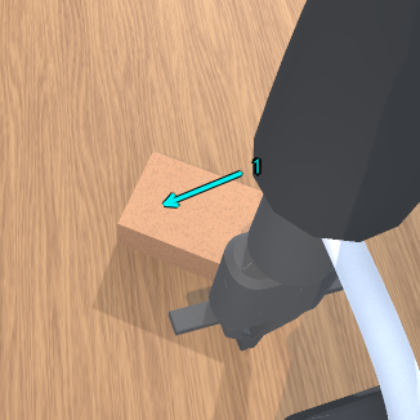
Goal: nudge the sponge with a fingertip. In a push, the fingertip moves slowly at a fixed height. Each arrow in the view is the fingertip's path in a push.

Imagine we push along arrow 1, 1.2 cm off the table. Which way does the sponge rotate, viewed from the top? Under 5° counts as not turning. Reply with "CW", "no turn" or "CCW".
CCW
